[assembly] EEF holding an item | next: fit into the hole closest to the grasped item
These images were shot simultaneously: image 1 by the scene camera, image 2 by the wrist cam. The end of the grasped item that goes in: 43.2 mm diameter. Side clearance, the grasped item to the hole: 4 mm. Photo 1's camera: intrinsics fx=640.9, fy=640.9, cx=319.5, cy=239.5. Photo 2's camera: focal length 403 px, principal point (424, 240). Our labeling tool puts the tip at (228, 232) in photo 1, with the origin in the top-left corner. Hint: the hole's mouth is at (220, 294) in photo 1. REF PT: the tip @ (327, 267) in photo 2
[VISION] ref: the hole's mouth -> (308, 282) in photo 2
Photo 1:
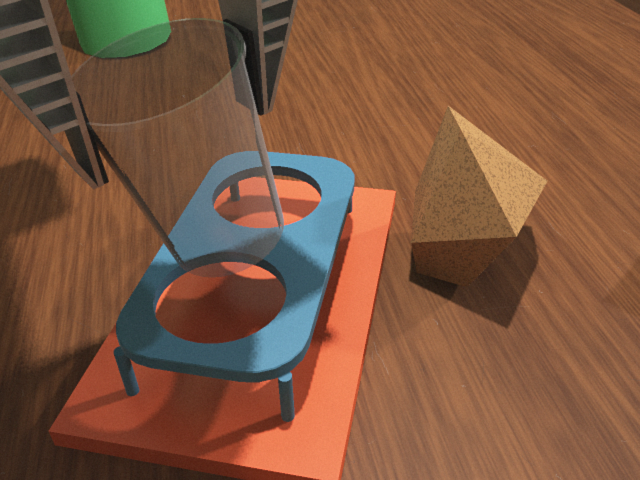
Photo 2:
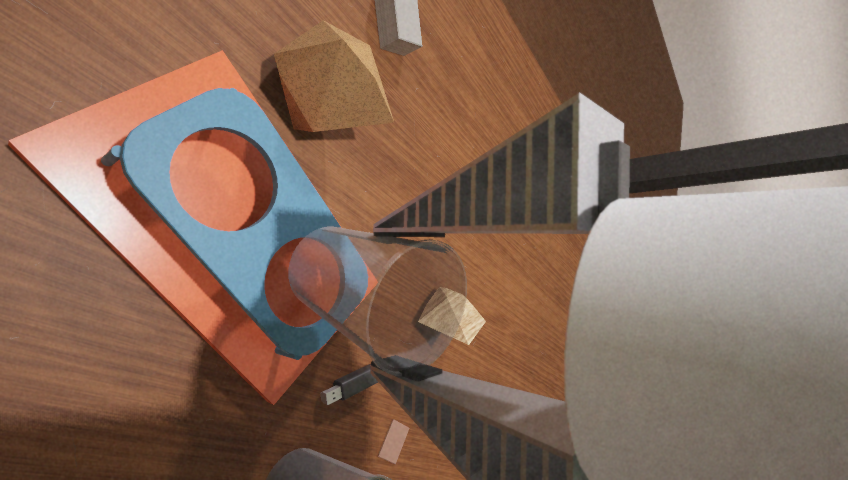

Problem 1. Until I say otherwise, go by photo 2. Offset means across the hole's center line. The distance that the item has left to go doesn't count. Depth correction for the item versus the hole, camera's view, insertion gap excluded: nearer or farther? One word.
farther

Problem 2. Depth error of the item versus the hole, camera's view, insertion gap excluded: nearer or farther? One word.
nearer

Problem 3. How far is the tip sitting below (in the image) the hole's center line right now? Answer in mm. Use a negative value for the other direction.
-8

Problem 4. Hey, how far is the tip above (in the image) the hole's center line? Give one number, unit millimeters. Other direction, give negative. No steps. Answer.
8

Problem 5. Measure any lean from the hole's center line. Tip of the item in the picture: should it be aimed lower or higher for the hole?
lower

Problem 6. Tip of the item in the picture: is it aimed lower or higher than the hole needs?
higher

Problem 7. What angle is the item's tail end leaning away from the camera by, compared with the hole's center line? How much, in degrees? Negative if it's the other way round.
0
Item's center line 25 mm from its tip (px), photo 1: (205, 183)
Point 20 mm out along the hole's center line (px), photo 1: (214, 254)
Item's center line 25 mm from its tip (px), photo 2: (355, 279)
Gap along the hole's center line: 24 mm
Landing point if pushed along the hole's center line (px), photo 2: (303, 267)
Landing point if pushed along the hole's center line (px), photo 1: (234, 280)
